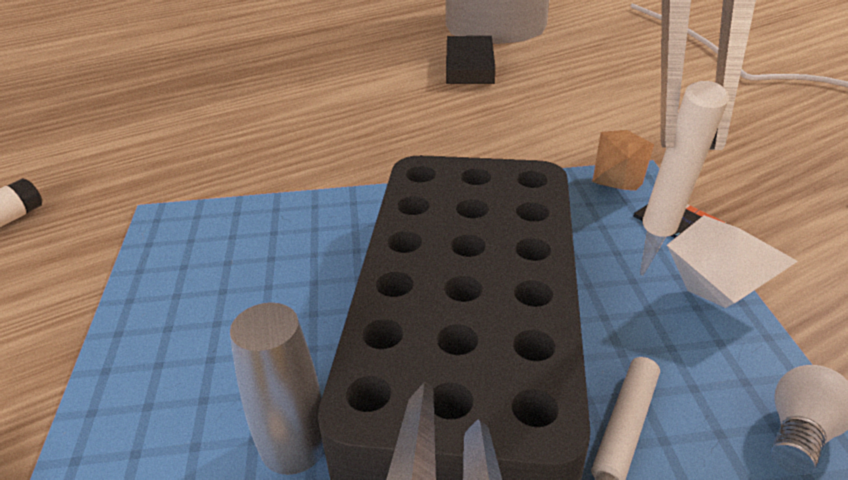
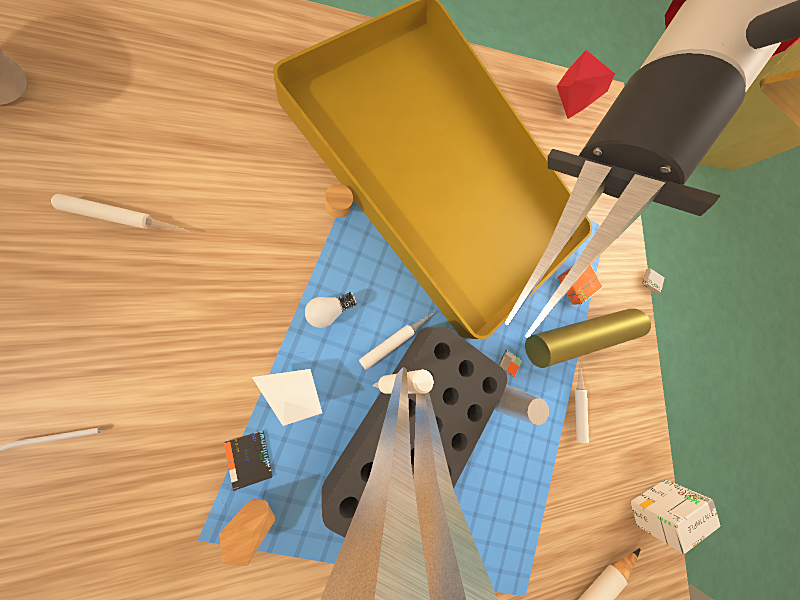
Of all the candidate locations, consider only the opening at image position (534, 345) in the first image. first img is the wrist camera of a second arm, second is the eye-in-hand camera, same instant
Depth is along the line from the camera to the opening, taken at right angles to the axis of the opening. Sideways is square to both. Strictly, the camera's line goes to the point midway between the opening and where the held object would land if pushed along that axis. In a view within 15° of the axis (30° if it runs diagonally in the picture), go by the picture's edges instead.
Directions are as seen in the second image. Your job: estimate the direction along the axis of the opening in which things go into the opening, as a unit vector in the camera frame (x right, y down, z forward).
[-0.28, 0.10, 0.96]
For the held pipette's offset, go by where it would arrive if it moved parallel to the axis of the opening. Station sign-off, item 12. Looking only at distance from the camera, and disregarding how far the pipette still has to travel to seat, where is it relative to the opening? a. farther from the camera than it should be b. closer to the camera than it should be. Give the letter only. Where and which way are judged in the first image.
a
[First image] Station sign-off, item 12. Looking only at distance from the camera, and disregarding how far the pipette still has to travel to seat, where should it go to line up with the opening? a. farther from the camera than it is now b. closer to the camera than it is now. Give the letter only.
b
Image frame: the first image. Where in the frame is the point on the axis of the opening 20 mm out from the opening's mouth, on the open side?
(539, 297)
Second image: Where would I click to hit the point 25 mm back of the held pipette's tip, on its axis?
(386, 384)
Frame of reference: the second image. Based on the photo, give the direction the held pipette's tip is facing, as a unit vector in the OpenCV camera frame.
[-0.38, 0.28, 0.88]
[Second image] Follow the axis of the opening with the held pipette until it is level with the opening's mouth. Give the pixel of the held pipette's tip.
(370, 382)
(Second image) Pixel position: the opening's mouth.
(425, 379)
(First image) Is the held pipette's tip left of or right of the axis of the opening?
right
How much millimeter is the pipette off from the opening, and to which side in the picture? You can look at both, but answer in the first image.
28 mm to the right
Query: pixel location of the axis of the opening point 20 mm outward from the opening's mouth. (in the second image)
(436, 383)
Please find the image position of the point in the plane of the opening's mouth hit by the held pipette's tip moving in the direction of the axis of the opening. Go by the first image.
(635, 301)
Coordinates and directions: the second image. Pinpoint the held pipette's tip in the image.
(373, 385)
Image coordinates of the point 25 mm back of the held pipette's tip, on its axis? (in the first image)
(660, 222)
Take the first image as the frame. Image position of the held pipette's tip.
(641, 274)
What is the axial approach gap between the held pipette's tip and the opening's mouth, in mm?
12 mm
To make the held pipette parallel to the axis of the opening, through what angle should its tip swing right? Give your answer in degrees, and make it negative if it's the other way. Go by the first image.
3
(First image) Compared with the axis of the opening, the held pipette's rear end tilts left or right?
right
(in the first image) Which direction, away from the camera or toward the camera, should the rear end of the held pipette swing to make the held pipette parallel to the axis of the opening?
away
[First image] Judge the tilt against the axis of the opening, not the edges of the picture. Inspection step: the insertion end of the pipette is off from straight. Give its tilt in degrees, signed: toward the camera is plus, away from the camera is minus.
-12°
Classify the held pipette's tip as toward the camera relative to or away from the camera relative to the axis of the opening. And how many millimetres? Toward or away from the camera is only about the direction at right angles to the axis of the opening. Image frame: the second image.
toward, 34 mm
